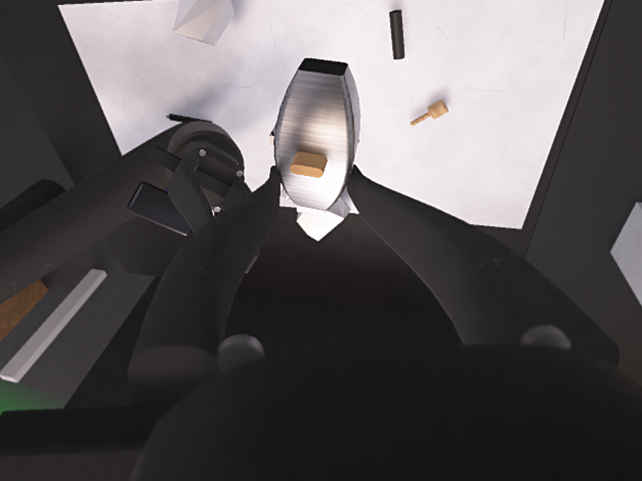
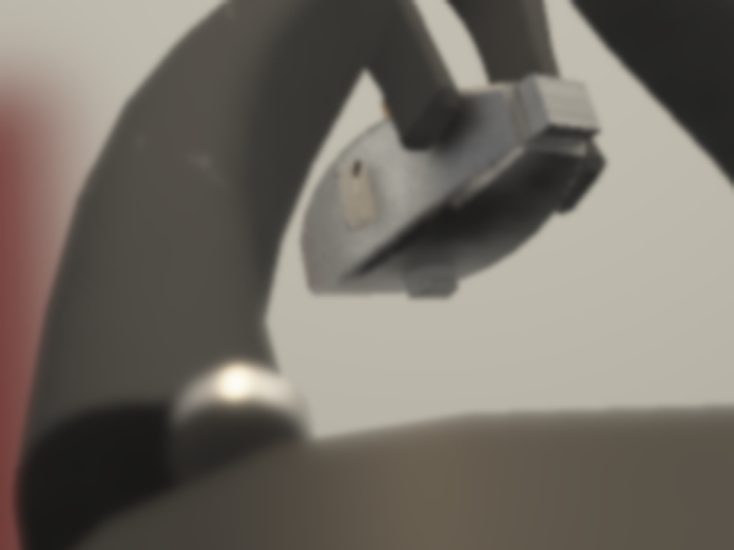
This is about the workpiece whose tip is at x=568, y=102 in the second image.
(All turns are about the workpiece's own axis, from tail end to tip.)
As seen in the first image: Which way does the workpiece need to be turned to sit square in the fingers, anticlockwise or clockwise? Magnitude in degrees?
16.0° anticlockwise

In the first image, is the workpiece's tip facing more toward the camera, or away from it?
Away
